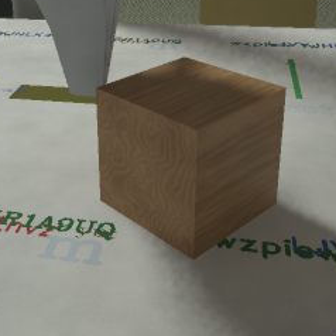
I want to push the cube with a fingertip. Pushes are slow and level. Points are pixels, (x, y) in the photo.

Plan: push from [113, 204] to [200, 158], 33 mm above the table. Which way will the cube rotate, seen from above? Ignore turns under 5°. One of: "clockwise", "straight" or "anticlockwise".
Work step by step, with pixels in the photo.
In the photo, it goes mostly right.
The center of mass is at [188, 147]. Projected to the push's height, it's at [188, 139].
The push's line passes below the center of mass.
Pushing right, below the center of mass, turns it counterclockwise.
Answer: anticlockwise
